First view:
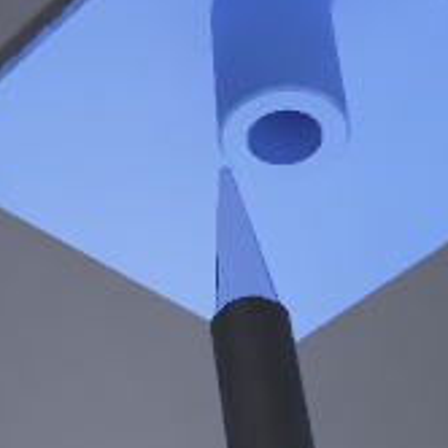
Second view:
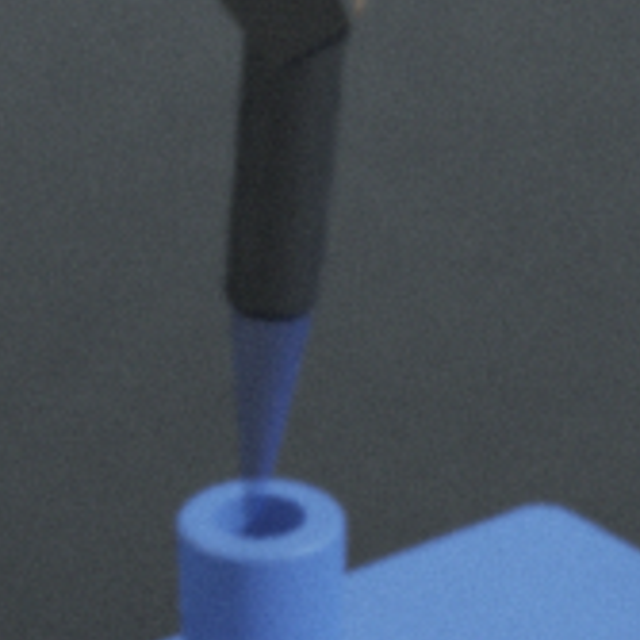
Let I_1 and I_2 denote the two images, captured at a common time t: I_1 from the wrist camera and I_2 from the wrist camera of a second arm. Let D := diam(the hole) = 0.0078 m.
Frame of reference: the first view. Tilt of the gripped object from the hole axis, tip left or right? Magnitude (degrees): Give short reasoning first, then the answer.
Tip at (224, 169)
30 mm back along its center line: (269, 442)
If it were straight, that would be at (241, 429)
The difference has a component of 26.3 px right
At about 12.07 px/mm, that's 26.3 / 12.07 = 2.2 mm
Its back end leans asin(2.2 / 30) = 4° that way, so its tip points left
Answer: 4° left

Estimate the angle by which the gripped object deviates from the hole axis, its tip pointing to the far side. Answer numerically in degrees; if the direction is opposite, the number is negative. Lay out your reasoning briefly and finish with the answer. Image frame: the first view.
Tip at (224, 169)
30 mm back along its center line: (269, 442)
If it were straight, that would be at (241, 429)
The difference has a component of 18.1 px to the far side
At about 6.7 px/mm, that's 18.1 / 6.7 = 2.7 mm
Its back end leans asin(2.7 / 30) = 5° that way, so its tip points to the near side
Answer: -5
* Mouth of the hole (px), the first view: (284, 138)
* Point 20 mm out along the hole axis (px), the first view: (302, 292)
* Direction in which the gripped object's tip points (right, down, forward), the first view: [-0.16, -0.75, 0.64]
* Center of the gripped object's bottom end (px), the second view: (252, 515)
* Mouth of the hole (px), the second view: (259, 516)
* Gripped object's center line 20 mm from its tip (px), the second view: (274, 270)
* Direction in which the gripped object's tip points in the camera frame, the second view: [-0.05, 0.86, 0.50]
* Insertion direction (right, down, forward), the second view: [0.05, 0.83, 0.55]
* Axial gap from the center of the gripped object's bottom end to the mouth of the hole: 3.5 mm
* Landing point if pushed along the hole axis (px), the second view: (252, 554)
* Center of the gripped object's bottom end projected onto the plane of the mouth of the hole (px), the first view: (223, 145)
